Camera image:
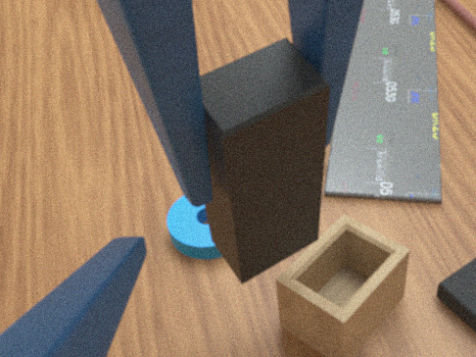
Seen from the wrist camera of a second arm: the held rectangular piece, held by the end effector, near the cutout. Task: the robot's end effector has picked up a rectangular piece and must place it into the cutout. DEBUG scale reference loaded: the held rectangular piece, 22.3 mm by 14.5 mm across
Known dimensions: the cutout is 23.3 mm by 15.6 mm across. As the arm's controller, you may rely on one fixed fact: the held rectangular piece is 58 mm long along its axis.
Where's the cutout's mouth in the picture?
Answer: (344, 264)

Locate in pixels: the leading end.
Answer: (265, 241)

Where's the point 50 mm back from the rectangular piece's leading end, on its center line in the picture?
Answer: (257, 110)

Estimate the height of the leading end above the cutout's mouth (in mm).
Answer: 14.9 mm

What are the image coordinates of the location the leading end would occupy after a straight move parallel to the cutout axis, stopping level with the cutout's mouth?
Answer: (269, 279)

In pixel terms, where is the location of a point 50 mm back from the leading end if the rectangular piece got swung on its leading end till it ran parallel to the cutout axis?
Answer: (247, 72)

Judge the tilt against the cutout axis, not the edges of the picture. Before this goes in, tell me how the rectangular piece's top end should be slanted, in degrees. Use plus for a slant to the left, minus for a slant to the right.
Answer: +2°

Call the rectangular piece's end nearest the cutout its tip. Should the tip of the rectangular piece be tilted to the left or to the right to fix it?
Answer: The tip should be tilted to the right.

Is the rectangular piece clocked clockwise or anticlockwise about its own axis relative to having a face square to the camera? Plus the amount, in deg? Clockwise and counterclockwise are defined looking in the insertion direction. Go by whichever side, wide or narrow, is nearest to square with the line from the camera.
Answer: anticlockwise, 29°

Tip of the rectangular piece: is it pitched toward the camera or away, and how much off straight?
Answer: Away, 12°

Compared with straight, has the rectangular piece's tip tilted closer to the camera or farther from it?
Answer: Farther from the camera.

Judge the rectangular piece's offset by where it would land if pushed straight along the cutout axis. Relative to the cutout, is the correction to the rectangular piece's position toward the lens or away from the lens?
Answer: Away from the lens

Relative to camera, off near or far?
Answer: Near

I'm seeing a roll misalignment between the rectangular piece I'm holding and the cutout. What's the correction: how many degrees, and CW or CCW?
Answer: 17° CCW
